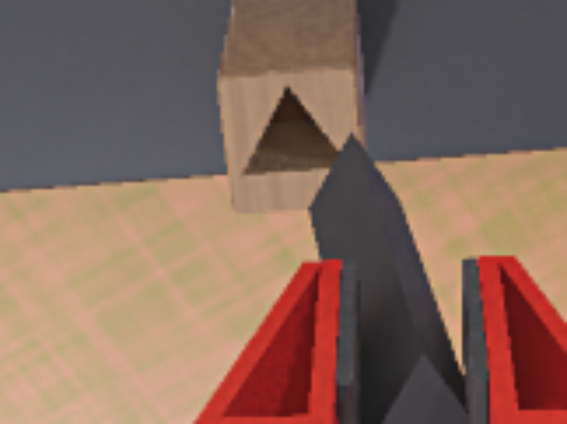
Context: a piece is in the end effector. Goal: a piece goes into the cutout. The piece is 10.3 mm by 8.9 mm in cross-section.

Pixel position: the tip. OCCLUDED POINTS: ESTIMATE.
[353, 180]
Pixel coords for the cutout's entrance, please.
[293, 142]
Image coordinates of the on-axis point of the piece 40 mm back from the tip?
[415, 384]
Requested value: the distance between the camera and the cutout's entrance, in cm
18.3 cm
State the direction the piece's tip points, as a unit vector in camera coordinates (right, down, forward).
[-0.16, -0.33, 0.93]
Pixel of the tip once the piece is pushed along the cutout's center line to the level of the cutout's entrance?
[353, 140]
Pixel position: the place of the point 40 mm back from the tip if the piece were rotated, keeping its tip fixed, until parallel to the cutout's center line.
[354, 393]
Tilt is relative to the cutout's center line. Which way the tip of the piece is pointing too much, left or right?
It points too much to the left.
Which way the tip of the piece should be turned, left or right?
It should be turned to the right.
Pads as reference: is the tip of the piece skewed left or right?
left
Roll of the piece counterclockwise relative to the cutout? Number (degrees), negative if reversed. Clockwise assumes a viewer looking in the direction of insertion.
-3
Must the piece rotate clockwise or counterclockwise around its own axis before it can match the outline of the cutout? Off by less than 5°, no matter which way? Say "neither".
neither
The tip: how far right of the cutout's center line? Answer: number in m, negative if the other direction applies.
0.0069
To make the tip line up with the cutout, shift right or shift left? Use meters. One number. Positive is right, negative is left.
-0.0069
